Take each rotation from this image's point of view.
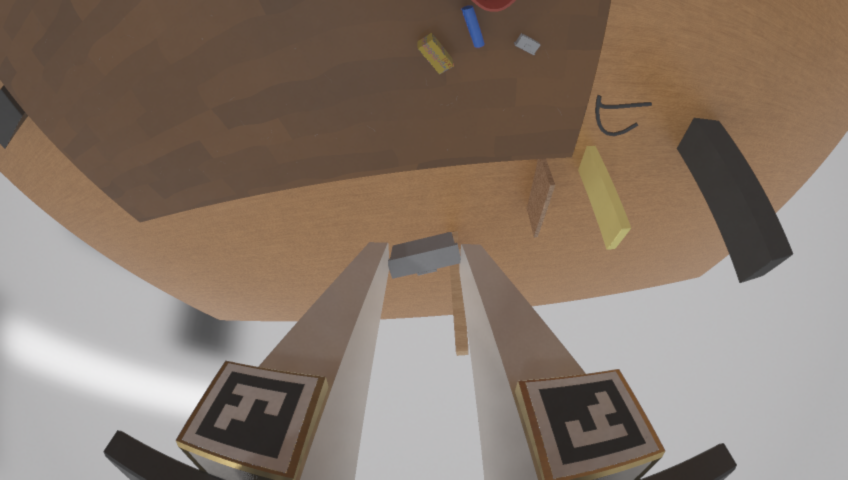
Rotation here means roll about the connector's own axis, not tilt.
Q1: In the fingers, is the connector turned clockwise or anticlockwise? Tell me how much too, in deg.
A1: anticlockwise, 15 degrees
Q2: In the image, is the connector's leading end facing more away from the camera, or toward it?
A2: away
